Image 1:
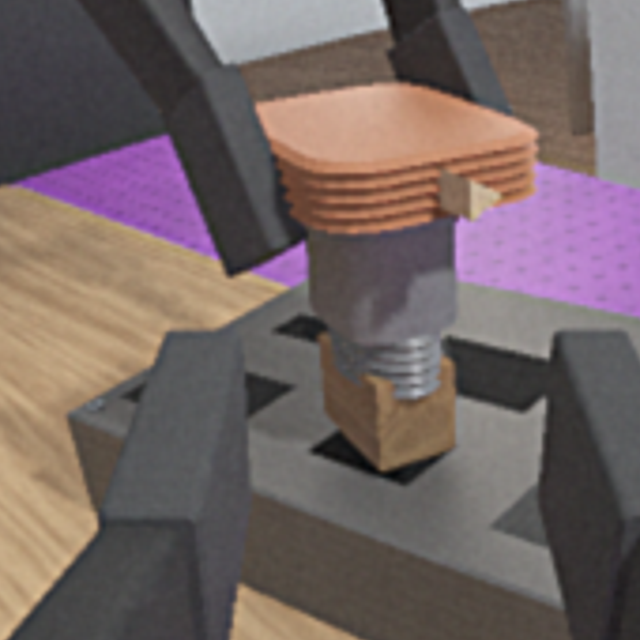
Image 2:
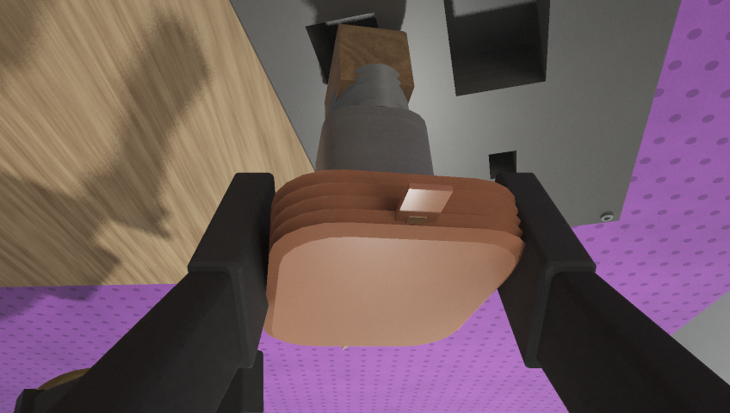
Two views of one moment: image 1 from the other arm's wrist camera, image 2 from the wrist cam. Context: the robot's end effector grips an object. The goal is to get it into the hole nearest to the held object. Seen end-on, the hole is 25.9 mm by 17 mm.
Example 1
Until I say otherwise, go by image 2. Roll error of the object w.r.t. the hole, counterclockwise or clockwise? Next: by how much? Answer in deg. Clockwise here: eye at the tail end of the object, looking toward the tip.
24 deg clockwise
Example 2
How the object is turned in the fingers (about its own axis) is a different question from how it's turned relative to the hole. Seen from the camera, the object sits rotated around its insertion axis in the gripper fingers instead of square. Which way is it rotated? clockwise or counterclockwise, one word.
clockwise
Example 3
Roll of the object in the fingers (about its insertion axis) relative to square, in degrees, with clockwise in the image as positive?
11°
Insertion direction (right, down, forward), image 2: [0.00, -0.82, 0.57]
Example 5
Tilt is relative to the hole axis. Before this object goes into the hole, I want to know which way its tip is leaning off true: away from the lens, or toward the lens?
Toward the lens
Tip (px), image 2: (362, 65)
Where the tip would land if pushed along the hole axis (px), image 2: (362, 60)
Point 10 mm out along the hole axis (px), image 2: (352, 88)
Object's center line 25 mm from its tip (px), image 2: (368, 142)
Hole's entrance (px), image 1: (380, 448)
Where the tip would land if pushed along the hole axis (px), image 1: (389, 442)
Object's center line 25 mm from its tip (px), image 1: (382, 319)
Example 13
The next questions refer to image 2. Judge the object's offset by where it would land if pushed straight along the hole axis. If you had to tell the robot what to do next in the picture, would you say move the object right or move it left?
I'd say move it left.
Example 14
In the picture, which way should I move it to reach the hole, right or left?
left
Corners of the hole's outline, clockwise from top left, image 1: (304, 452), (358, 414), (458, 445), (406, 486)
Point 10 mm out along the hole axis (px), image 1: (375, 405)
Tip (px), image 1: (388, 433)
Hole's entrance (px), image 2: (352, 61)
